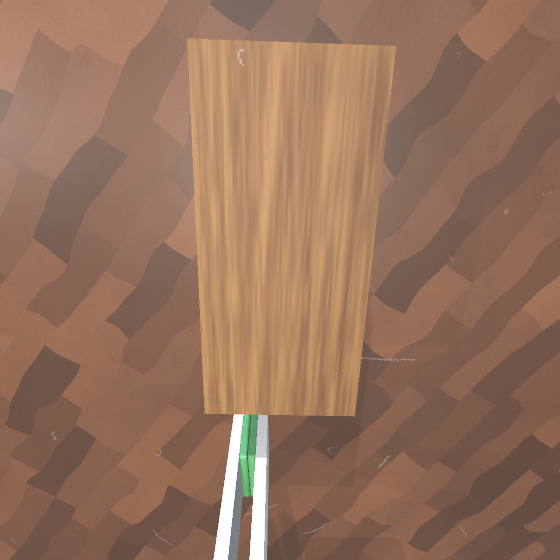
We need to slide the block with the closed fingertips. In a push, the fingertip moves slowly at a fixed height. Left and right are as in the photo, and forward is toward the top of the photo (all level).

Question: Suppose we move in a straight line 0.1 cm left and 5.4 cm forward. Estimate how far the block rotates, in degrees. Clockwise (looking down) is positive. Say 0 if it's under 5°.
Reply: 7

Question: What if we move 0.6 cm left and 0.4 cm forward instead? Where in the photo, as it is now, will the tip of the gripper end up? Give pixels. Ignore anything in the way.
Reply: [235, 420]
